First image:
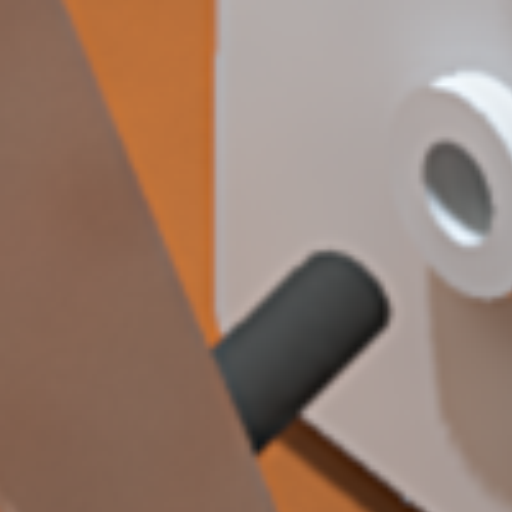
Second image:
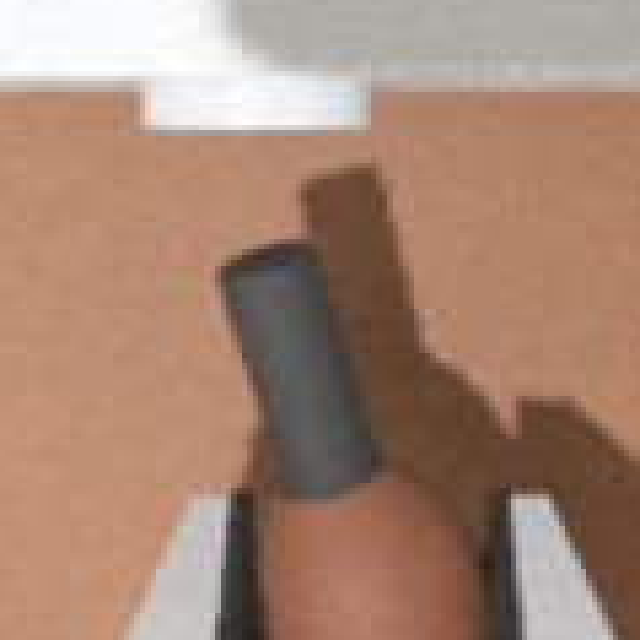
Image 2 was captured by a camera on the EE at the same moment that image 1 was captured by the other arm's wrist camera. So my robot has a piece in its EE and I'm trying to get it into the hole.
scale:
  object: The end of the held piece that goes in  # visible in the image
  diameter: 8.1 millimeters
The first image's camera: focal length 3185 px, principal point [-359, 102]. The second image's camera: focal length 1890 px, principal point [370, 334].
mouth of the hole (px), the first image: [457, 192]
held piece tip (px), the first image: [349, 290]
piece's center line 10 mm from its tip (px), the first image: [269, 368]
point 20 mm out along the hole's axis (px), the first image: [241, 269]
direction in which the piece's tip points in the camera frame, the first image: [0.70, -0.55, 0.46]
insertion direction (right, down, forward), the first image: [0.89, -0.28, 0.36]
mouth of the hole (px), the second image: [257, 127]
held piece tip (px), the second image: [263, 258]
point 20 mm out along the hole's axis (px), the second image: [259, 395]
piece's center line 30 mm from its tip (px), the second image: [370, 595]
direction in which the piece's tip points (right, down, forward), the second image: [-0.28, -0.91, -0.31]
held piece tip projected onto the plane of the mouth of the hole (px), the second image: [263, 127]
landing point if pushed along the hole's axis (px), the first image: [455, 251]
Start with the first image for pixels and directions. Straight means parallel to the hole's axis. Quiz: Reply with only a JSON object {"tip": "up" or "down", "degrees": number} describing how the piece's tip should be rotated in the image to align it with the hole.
{"tip": "down", "degrees": 19.6}
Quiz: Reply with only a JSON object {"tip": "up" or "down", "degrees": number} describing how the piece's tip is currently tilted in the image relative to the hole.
{"tip": "up", "degrees": 19.6}
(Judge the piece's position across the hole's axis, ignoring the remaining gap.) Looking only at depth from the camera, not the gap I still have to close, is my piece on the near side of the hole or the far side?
It's on the far side.
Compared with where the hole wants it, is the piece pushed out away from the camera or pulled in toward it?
Pushed out
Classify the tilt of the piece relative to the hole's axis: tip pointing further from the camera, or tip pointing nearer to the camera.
further
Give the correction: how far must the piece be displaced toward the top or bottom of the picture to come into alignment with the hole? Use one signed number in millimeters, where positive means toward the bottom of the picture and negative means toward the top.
-4 mm
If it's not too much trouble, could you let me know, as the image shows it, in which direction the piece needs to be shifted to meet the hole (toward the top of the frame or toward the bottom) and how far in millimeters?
Toward the top of the frame, 4 mm
